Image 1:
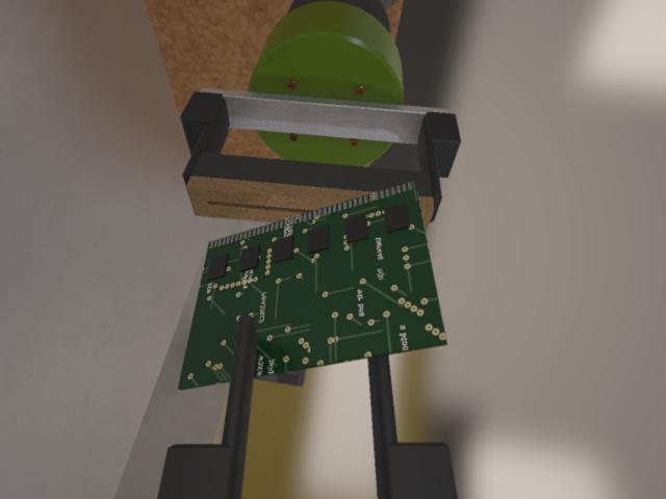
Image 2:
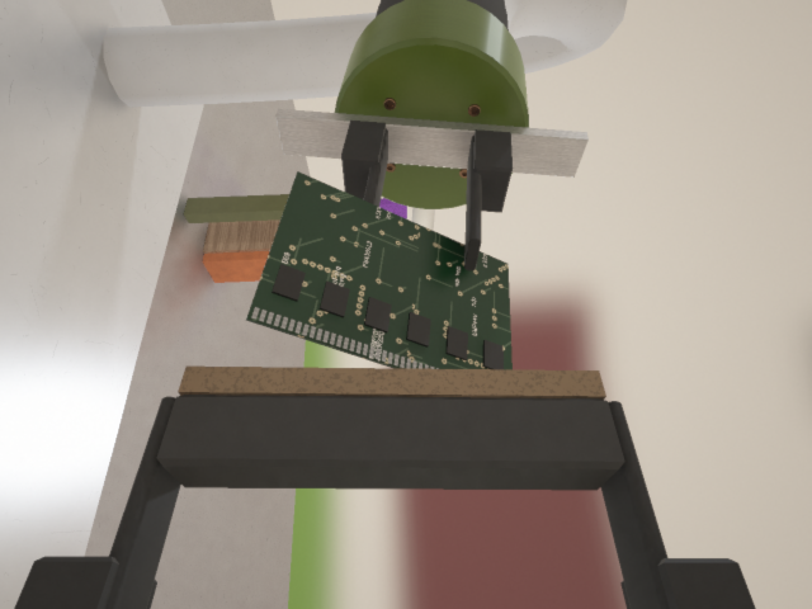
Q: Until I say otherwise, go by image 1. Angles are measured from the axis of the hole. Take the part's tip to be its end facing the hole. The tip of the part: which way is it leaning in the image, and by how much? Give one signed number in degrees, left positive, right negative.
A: 6°
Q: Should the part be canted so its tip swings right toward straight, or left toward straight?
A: Right
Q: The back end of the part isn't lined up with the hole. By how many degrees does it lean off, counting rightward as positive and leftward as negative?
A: +6°
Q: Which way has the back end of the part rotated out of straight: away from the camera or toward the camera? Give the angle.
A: Away from the camera, 2°
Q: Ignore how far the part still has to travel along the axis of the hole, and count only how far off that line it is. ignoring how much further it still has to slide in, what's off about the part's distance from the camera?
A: it's too close
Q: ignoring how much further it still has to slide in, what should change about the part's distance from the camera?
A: make it farther
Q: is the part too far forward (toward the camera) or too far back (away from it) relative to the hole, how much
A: too far forward, 11.3 mm
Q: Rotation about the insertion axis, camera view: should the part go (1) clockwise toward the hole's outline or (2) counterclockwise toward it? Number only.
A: 1
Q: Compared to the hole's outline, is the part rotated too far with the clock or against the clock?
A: against
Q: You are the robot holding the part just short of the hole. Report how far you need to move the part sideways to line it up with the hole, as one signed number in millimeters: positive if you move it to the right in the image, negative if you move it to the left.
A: +2.1 mm
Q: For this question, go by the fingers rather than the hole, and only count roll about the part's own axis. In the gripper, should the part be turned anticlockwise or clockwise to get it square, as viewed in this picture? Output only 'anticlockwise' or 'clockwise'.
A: clockwise
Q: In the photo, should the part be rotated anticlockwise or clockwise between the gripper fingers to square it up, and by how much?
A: It should be rotated 26° clockwise between the fingers.
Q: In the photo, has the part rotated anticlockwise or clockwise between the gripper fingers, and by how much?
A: It has rotated 26° anticlockwise between the fingers.
